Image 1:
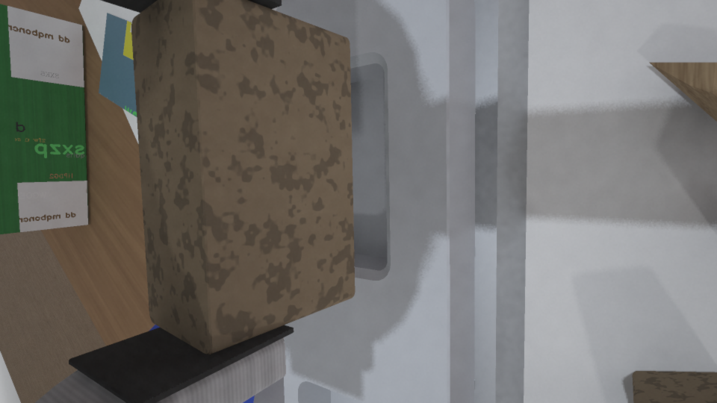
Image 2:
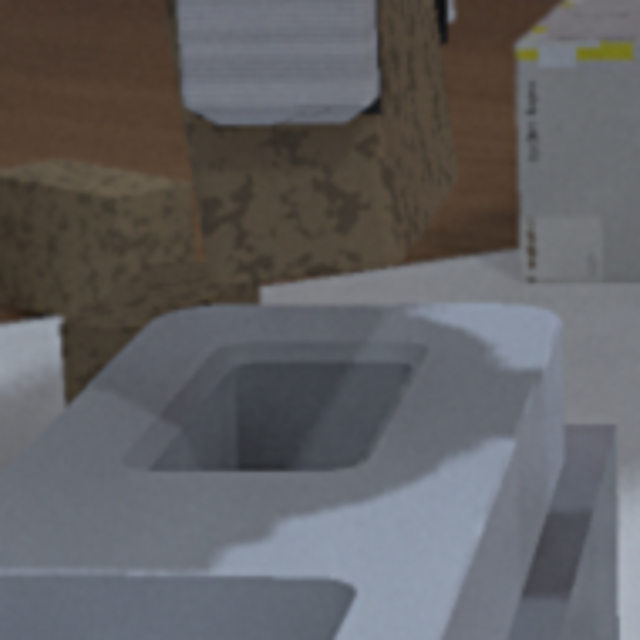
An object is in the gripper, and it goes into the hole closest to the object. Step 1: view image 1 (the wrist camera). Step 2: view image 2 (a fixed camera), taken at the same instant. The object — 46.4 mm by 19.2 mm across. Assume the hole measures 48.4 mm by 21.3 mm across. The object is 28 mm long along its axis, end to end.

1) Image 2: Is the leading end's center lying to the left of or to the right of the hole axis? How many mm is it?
right, 7.0 mm
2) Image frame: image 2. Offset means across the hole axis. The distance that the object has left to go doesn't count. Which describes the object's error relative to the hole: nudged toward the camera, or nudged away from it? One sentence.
It's nudged toward the camera.
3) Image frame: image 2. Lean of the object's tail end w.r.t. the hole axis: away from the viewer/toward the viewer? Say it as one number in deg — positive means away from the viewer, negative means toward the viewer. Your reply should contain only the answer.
1
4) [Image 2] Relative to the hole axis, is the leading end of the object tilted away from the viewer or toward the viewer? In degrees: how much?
toward, 1°
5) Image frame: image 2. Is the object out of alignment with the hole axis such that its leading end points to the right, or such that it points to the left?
right
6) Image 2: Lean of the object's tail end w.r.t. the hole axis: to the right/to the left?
left
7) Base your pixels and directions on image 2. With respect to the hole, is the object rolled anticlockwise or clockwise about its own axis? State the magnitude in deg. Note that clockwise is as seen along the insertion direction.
0°
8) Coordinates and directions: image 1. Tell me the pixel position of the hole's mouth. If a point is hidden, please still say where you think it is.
(343, 169)
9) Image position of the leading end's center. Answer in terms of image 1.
(315, 171)
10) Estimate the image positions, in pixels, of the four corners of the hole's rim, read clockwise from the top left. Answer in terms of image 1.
(307, 74), (379, 59), (383, 273), (313, 263)
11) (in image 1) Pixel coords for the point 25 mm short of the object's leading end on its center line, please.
(186, 174)
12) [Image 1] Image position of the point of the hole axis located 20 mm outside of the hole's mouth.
(283, 171)
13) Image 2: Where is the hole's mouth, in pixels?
(285, 401)
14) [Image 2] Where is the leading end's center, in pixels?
(342, 229)
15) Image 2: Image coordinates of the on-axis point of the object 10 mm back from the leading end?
(328, 135)
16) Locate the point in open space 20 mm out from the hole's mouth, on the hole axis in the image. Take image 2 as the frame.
(275, 217)
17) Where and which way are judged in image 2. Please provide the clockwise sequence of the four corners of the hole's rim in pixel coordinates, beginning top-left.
(234, 345), (415, 345), (345, 466), (135, 465)
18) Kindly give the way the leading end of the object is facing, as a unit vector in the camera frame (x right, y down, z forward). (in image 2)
[0.14, 0.94, 0.30]
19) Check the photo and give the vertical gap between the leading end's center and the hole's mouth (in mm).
18.7 mm
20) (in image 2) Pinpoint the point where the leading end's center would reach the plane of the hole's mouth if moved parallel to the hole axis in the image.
(350, 401)
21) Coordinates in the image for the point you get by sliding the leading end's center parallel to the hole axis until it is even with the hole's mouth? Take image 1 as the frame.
(368, 170)
